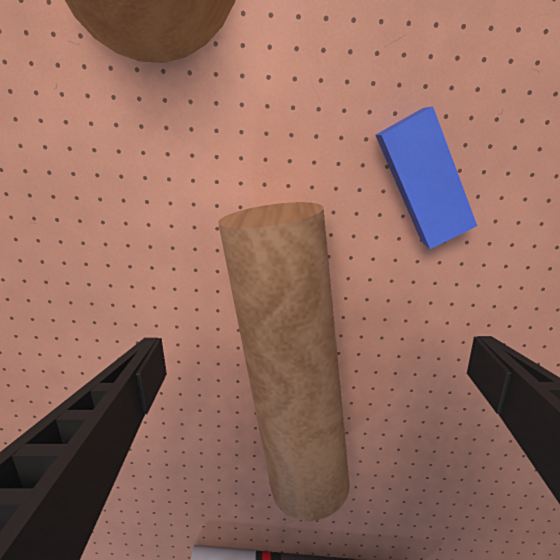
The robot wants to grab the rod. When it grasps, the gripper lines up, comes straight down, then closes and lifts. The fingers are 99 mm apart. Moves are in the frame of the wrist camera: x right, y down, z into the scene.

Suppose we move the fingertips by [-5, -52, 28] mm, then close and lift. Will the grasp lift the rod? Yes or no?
Yes

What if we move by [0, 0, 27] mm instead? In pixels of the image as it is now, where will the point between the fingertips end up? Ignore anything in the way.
[310, 341]

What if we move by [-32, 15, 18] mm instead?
[226, 386]

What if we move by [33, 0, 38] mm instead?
[384, 337]

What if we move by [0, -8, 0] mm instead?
[316, 329]

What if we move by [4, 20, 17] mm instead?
[322, 400]

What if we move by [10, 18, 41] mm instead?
[329, 379]

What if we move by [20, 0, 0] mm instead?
[378, 355]

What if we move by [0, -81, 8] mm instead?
[313, 115]
